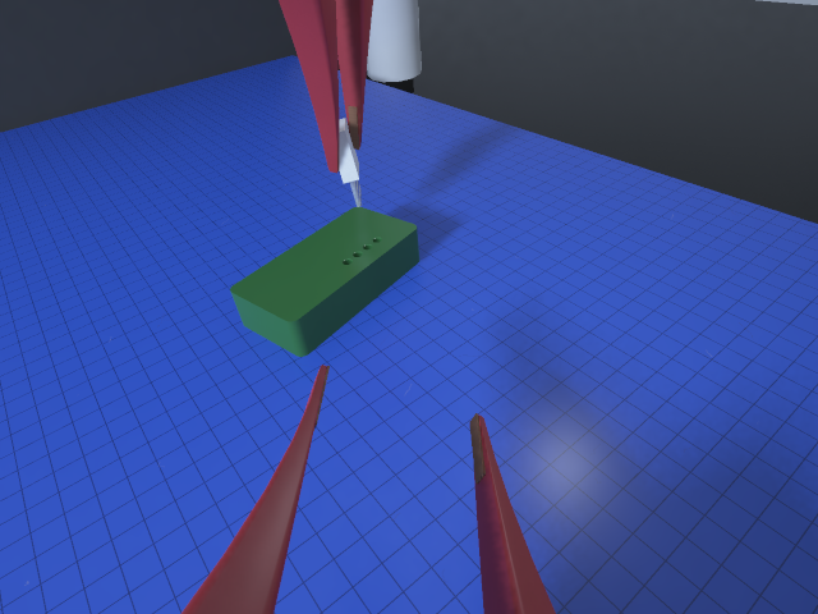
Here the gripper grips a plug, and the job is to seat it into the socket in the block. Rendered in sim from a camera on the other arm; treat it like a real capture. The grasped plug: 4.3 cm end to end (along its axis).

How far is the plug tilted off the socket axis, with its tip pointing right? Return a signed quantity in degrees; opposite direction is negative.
7
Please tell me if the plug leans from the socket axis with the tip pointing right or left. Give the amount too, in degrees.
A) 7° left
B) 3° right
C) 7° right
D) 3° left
C
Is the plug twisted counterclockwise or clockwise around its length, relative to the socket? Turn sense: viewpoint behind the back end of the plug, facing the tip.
counterclockwise
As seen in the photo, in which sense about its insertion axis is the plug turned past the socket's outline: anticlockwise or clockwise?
anticlockwise
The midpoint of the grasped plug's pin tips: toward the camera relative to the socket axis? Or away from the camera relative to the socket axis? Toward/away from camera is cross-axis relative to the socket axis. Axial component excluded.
away
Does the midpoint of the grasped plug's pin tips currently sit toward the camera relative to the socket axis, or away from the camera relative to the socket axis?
away
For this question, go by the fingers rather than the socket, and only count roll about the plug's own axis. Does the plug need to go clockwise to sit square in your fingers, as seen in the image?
Yes
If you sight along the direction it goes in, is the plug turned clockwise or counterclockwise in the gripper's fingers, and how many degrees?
Counterclockwise, 28 degrees
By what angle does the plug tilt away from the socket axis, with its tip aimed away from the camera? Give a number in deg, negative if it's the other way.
-9
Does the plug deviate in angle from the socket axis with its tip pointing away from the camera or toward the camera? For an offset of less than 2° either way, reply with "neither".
toward
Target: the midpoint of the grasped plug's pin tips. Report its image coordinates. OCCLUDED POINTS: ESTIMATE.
[359, 198]
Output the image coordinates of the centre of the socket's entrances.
[362, 250]
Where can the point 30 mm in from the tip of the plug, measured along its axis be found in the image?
[344, 148]
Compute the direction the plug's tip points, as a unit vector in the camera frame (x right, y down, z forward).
[0.23, 0.83, 0.52]
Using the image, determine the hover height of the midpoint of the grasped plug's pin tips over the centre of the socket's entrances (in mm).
6.6 mm
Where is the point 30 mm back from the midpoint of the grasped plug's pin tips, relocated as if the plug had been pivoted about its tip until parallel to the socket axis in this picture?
[351, 150]
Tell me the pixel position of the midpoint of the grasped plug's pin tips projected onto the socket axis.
[361, 239]
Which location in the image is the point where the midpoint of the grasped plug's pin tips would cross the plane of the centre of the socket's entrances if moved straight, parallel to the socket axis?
[360, 208]
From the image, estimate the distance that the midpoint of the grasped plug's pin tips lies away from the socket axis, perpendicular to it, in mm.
45.9 mm
